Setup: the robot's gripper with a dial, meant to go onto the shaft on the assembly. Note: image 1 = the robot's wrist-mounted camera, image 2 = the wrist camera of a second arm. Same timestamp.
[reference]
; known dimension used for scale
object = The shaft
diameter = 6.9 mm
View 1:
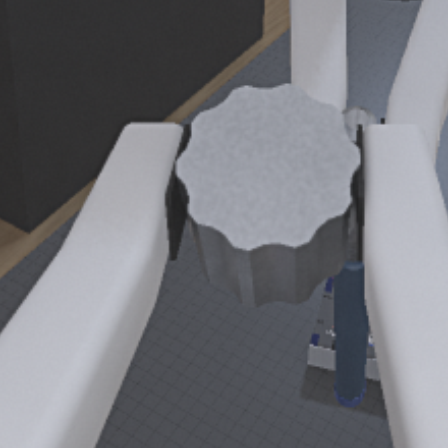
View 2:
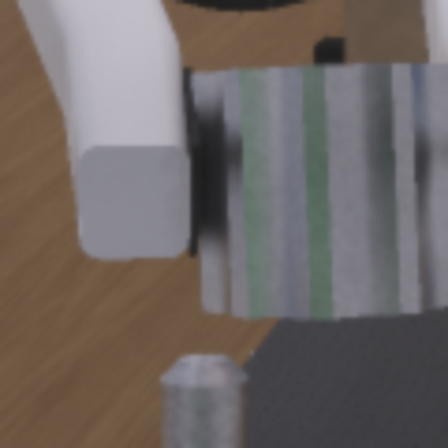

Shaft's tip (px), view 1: [356, 118]
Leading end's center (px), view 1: [273, 225]
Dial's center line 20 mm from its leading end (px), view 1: [269, 164]
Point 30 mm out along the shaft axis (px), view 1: [359, 5]
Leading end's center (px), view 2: [336, 302]
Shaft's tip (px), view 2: [205, 358]
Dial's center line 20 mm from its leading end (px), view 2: [327, 81]
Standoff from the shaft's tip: 1.2 mm
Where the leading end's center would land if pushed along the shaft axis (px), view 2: [336, 315]
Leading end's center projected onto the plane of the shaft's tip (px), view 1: [273, 229]
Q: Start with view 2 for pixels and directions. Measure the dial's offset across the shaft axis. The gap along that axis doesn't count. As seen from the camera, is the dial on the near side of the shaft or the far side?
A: far
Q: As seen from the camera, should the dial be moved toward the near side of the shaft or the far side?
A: near
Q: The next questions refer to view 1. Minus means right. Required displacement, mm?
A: -14.0 mm
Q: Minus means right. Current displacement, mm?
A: 14.0 mm
